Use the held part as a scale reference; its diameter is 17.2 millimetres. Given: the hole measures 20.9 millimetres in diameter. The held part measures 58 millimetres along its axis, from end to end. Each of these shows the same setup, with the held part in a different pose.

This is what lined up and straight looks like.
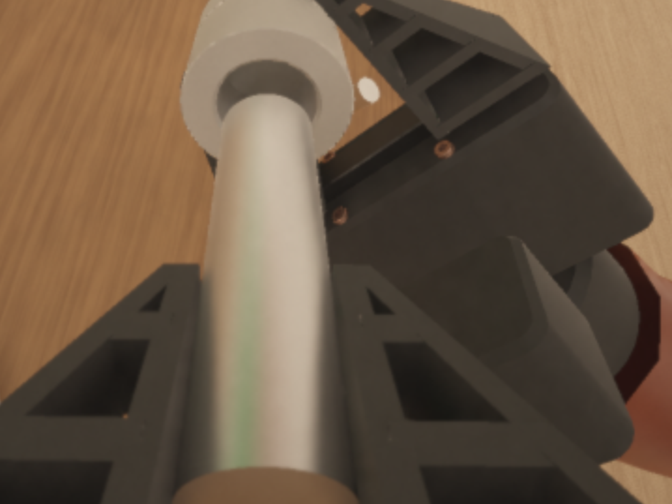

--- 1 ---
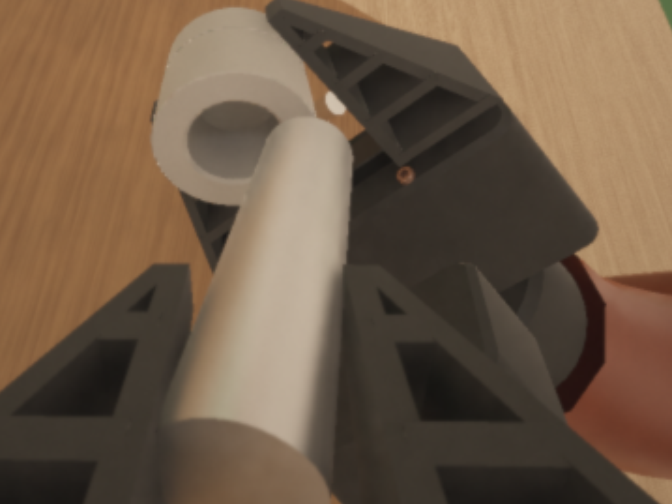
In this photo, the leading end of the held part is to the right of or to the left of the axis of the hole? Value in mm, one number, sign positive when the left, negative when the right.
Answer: -14.2

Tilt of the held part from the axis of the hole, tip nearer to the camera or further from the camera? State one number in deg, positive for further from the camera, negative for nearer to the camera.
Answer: 10

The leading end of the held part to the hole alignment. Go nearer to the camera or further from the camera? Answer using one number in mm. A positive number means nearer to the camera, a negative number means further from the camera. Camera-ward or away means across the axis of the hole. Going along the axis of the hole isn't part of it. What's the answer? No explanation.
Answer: -2.6
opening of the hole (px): (235, 144)

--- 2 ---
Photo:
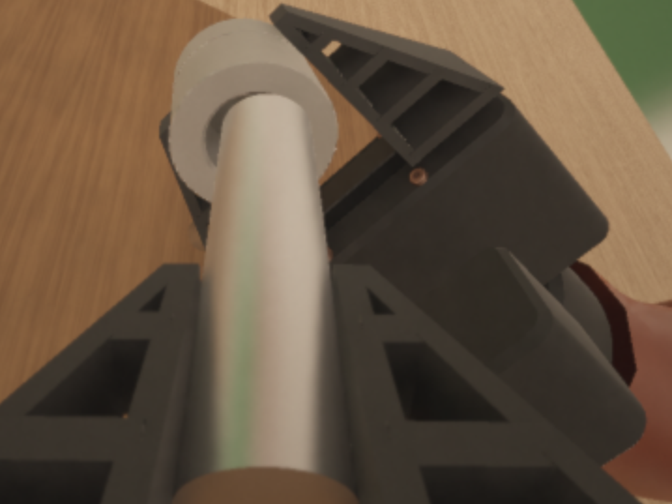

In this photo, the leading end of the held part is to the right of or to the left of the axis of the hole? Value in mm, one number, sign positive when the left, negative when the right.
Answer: -2.7

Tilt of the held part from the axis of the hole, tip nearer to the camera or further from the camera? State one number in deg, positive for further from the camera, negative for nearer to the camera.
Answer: -6

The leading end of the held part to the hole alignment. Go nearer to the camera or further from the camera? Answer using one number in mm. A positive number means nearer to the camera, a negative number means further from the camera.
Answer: -5.9
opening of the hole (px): (255, 140)

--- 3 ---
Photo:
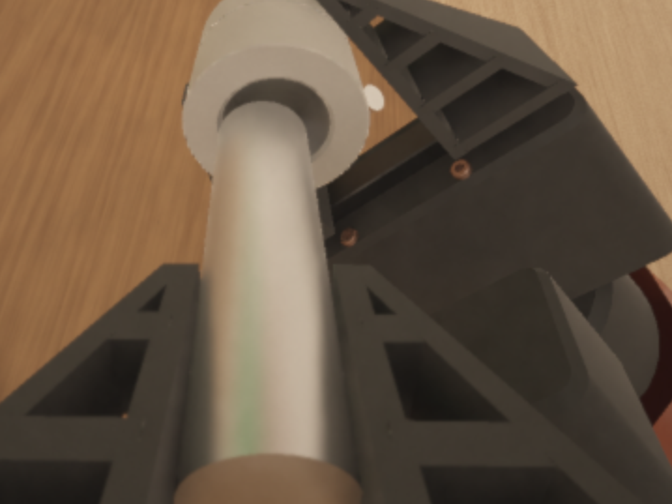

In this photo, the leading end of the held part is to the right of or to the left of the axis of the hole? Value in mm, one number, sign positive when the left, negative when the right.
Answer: 2.6

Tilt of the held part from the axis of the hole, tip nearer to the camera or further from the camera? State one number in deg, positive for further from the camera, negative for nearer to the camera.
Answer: 3

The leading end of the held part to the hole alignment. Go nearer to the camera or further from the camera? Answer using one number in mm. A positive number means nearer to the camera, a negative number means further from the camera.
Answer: 2.4
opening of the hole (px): (275, 127)

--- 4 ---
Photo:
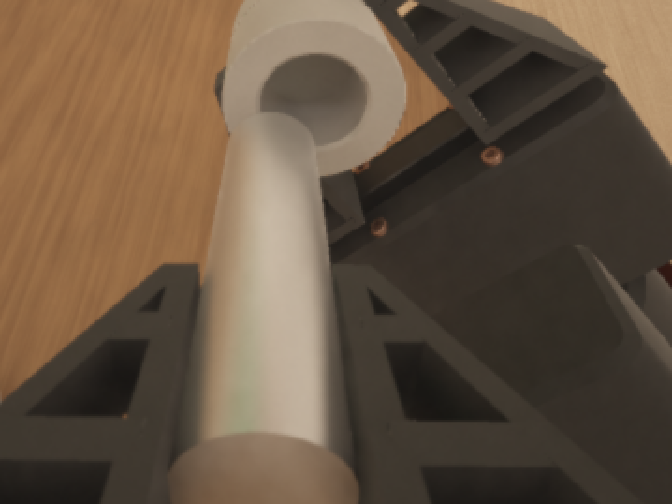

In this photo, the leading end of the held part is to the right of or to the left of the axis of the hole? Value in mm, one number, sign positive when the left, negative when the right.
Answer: 8.7

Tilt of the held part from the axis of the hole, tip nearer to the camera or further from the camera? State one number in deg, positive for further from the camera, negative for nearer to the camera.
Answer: 5

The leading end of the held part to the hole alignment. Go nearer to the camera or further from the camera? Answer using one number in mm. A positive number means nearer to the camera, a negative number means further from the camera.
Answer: 7.4
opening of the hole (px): (313, 105)

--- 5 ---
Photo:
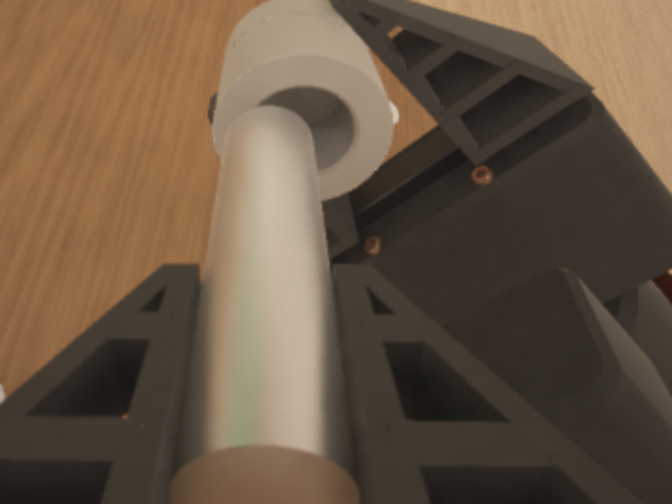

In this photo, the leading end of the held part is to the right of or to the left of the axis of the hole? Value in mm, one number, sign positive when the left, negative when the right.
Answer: 6.7

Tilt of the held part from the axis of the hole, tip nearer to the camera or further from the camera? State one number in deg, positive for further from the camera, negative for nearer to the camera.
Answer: 2
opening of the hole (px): (302, 134)

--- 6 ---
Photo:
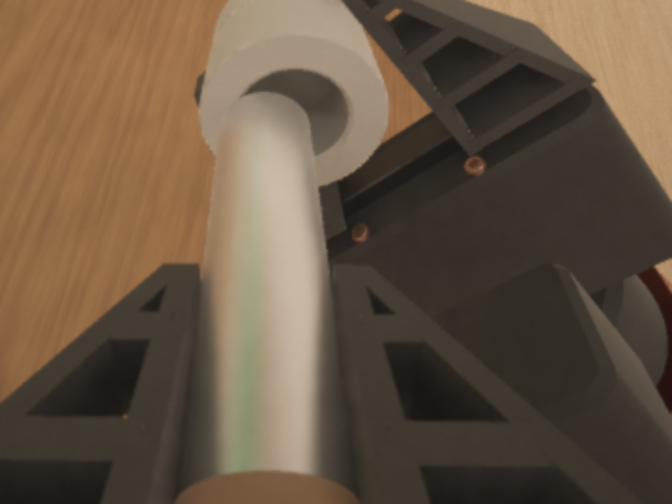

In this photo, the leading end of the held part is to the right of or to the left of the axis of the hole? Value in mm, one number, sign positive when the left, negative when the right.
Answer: 5.5

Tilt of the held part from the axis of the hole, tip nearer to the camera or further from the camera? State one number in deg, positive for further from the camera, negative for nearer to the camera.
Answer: -1

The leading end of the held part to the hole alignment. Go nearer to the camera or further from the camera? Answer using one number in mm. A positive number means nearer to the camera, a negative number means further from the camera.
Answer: 1.9
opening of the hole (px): (293, 119)

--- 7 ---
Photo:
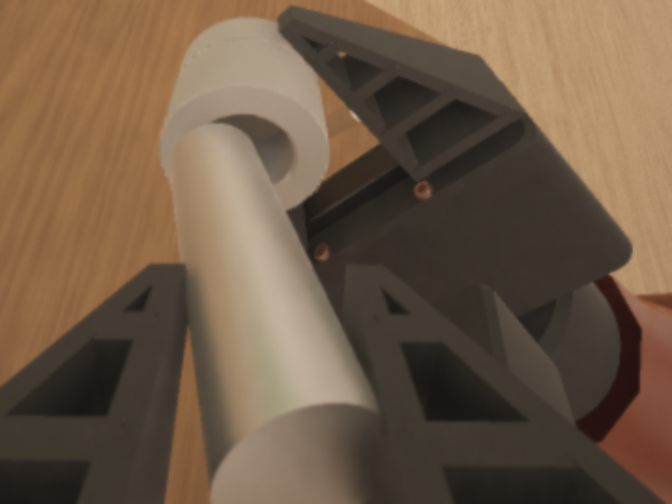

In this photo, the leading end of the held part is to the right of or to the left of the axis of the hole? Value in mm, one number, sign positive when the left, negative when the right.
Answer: 6.0

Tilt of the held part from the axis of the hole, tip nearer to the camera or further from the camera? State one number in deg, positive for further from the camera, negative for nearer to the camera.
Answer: 13

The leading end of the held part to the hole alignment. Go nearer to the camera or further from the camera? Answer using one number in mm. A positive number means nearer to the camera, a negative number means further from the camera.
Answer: -3.0
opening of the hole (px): (243, 158)
